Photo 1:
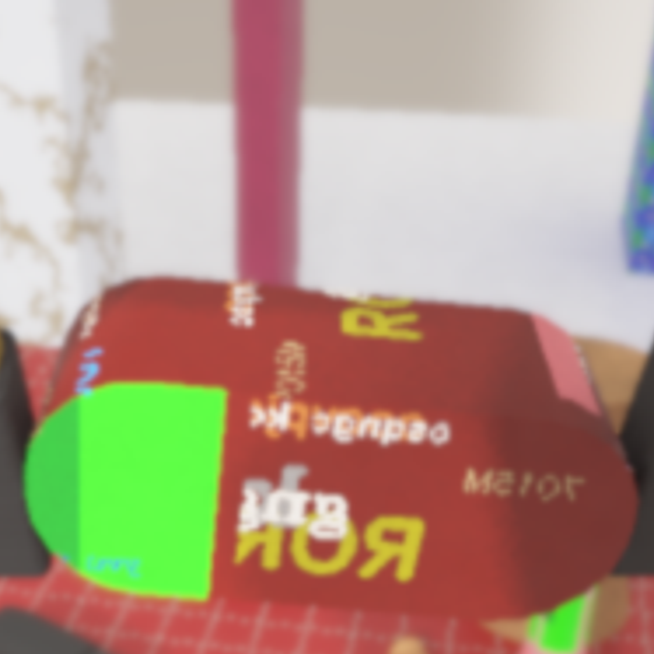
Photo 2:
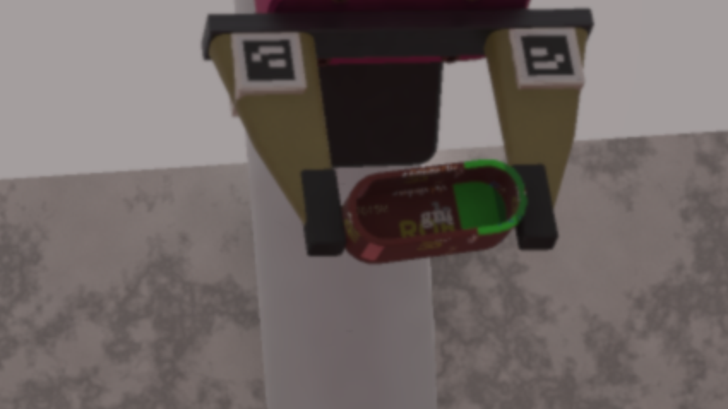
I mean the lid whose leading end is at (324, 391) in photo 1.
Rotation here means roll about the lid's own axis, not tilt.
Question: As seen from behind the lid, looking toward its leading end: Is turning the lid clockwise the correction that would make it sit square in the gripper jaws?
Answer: no
